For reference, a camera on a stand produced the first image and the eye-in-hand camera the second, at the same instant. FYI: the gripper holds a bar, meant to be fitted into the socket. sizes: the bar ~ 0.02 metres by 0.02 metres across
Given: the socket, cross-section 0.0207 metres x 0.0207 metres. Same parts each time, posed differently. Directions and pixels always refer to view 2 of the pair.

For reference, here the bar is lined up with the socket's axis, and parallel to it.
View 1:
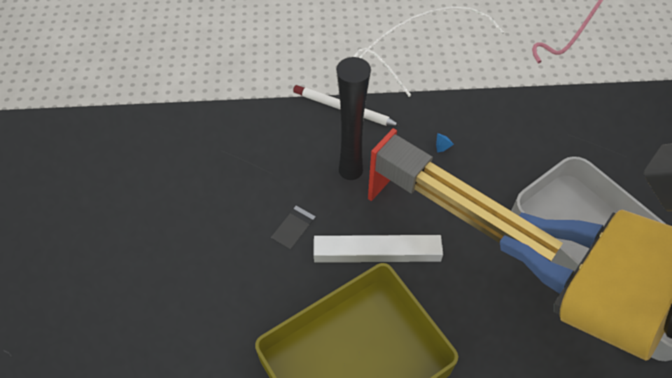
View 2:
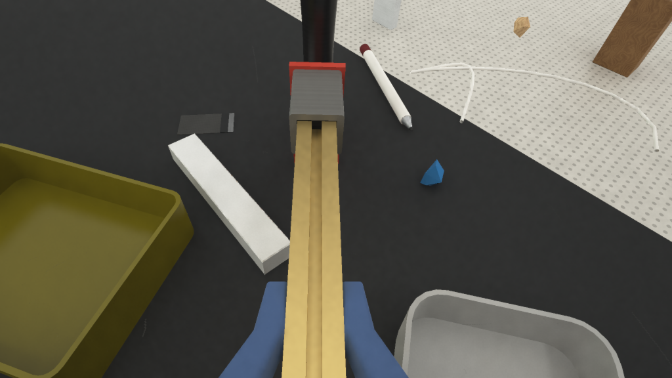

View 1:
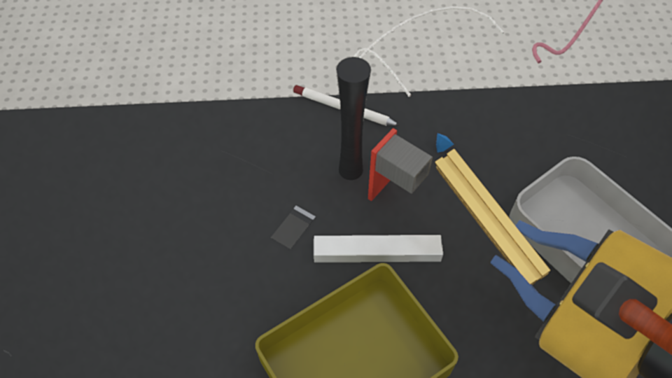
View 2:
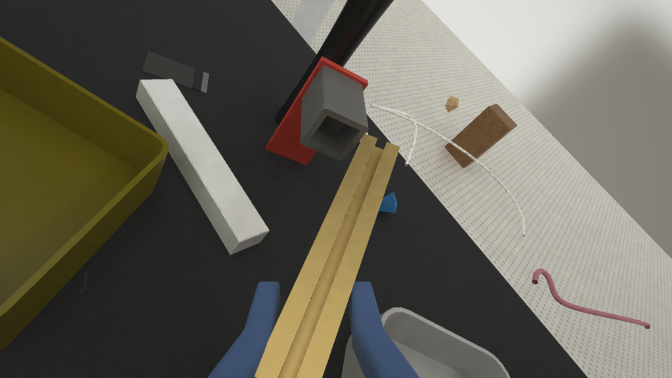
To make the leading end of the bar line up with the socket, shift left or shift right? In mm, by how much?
Left, 22.2 mm
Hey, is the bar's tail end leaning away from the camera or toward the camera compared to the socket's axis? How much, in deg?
Toward, 7 degrees
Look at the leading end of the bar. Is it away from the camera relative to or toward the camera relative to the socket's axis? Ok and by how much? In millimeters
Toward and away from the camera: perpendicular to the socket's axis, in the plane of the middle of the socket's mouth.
Away, 8.4 mm
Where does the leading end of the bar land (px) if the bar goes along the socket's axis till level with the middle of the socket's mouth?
[375, 143]

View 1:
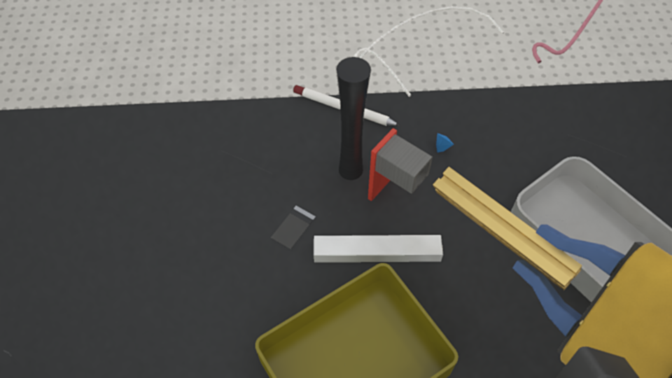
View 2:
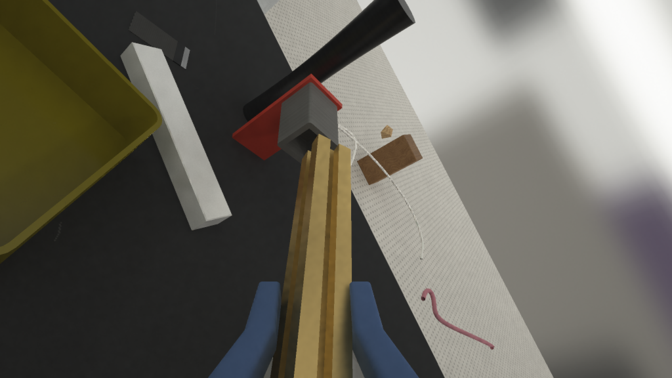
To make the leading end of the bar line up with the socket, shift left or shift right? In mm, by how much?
Left, 10.5 mm
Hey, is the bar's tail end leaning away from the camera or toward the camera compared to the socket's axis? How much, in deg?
Toward, 8 degrees
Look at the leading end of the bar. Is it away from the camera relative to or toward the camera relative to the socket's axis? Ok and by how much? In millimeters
Toward, 14.6 mm
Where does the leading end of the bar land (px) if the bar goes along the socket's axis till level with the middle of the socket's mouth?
[325, 128]

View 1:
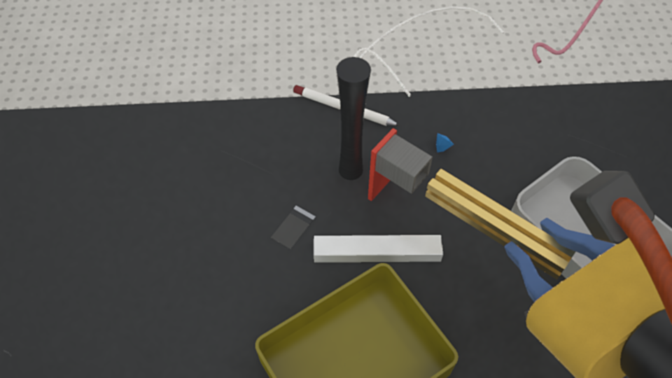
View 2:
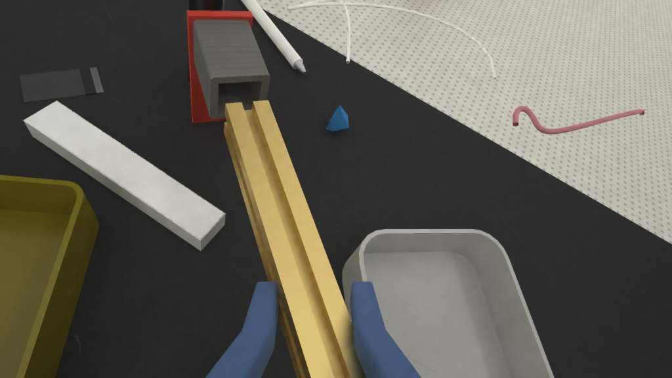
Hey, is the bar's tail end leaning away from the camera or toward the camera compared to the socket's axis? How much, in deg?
0 degrees
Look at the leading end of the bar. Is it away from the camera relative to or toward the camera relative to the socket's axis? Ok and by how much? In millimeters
Away, 0.2 mm
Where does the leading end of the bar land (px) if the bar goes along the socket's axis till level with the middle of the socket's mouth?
[239, 98]
